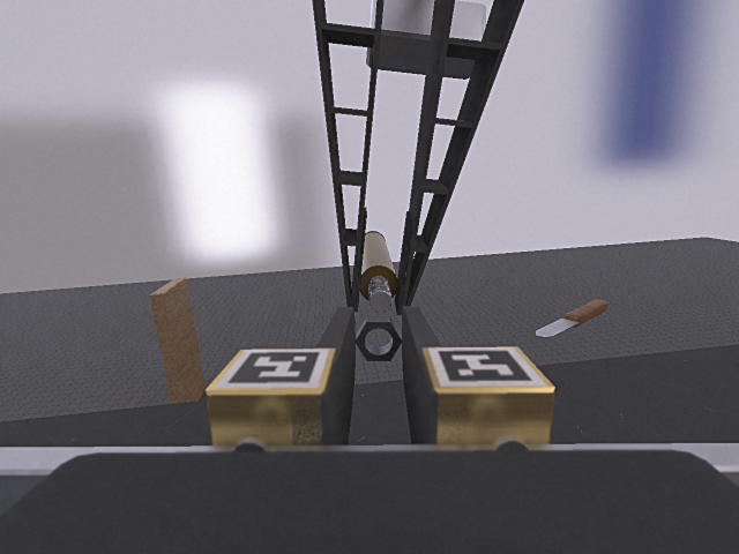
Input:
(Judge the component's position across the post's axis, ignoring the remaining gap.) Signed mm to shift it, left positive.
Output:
-1.9 mm

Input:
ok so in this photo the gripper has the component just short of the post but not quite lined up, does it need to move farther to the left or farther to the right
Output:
farther to the right

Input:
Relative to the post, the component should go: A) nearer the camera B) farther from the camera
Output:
A

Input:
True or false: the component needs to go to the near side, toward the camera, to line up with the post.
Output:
True
